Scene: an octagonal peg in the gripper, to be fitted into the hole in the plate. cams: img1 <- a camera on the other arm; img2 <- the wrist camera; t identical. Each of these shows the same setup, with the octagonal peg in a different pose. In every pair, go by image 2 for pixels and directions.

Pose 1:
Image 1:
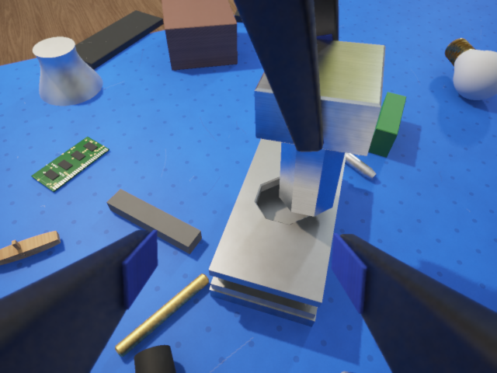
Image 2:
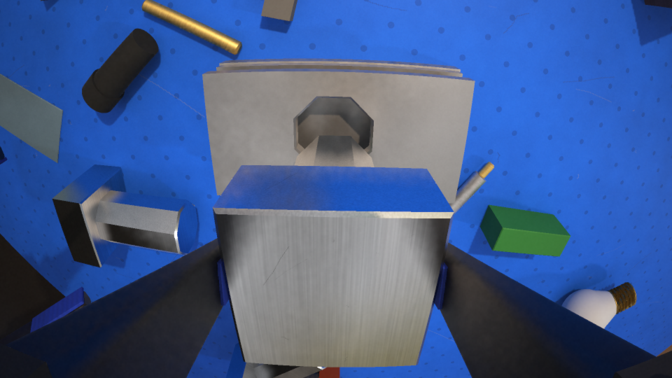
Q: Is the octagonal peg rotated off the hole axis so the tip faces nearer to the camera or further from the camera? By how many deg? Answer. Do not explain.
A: further, 4 degrees
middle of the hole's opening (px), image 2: [333, 135]
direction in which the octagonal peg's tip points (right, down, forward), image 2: [0.00, -0.41, 0.91]

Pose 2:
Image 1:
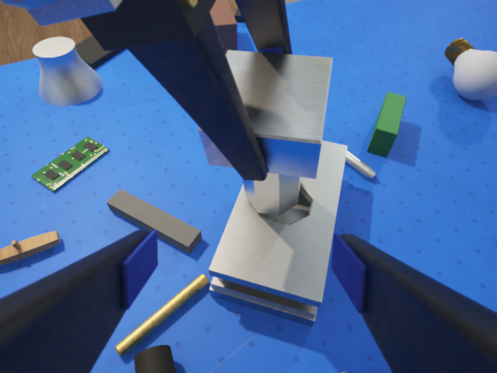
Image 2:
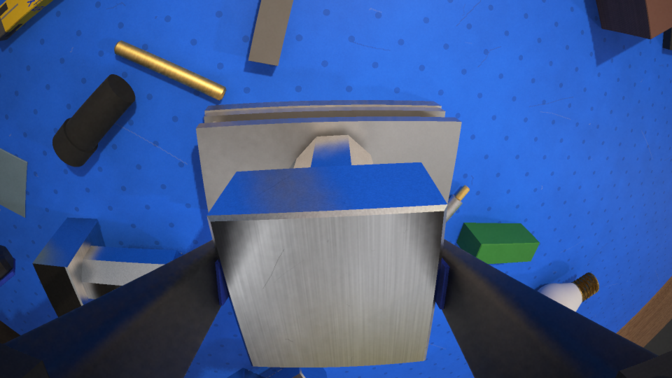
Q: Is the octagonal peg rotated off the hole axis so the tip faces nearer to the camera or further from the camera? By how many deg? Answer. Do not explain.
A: further, 6 degrees
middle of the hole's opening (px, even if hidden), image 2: [332, 181]
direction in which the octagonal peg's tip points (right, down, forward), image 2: [0.00, -0.41, 0.91]

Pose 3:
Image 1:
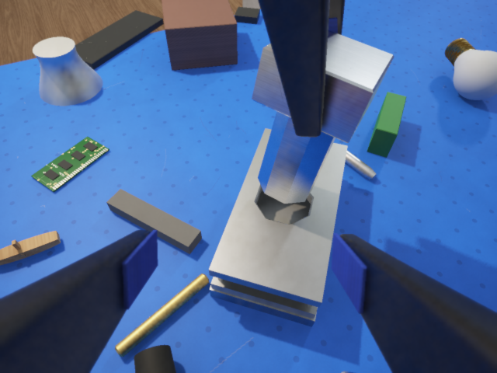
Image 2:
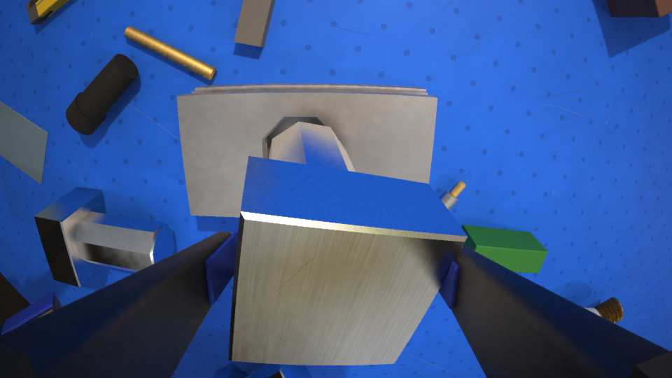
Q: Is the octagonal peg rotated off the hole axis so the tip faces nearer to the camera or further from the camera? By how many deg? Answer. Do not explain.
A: nearer, 5 degrees
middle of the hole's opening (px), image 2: [300, 154]
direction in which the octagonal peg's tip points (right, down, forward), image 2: [-0.16, -0.49, 0.86]
